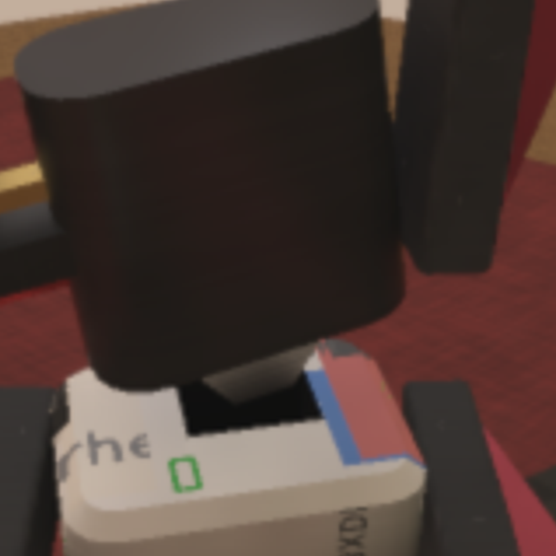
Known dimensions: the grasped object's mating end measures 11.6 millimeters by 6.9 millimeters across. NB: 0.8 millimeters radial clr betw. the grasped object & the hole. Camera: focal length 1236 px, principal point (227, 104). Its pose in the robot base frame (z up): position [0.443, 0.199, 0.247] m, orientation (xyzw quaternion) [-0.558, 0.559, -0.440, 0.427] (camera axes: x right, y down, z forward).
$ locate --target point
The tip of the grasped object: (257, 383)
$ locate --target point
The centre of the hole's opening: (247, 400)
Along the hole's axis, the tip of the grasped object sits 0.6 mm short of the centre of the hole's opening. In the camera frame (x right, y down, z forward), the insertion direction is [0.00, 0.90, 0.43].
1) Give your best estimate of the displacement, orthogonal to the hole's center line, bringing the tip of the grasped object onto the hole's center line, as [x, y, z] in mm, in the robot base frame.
[-1.7, 1.1, -0.4]
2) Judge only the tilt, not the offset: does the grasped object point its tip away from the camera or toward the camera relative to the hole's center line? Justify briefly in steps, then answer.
If it were straight, the grasped object would be seen about 52° from end-on
It's seen about 50° from end-on
Its rear end leans 52 - 50 = 2° toward the camera, so its tip points away from the camera
Final answer: away
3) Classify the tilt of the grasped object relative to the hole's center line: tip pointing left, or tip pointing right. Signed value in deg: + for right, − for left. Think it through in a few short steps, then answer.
Tip at (257, 383)
30 mm back along its center line: (212, 119)
If it were straight, that would be at (260, 109)
The difference has a component of 47.7 px left
At about 11.41 px/mm, that's 47.7 / 11.41 = 4.2 mm
Its rear end leans asin(4.2 / 30) = 8° that way, so its tip points right
Final answer: 8
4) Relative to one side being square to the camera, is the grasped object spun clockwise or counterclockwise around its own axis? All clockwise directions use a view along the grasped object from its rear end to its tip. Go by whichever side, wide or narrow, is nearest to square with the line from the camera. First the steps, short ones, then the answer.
Across its tip, its midline runs from (229, 393) to (286, 374)
Square to the camera, that would run from (227, 389) to (287, 378)
So it's rolled about 12° counterclockwise
Final answer: counterclockwise
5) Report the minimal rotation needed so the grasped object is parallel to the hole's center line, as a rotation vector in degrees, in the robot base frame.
[8, 2, 2]
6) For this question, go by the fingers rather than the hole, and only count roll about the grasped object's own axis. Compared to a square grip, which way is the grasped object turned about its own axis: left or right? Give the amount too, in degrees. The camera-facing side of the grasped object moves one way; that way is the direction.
right, 9 deg
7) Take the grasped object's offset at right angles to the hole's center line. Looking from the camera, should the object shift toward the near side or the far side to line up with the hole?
Near side
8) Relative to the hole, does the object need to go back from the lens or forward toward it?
Forward toward the lens, 1.8 mm.
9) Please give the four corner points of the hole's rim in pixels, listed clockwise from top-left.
(173, 381), (302, 364), (324, 419), (187, 438)
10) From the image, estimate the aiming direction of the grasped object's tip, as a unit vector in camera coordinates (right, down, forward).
[0.14, 0.87, 0.46]
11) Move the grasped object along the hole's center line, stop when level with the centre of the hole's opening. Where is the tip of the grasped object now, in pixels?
(257, 388)
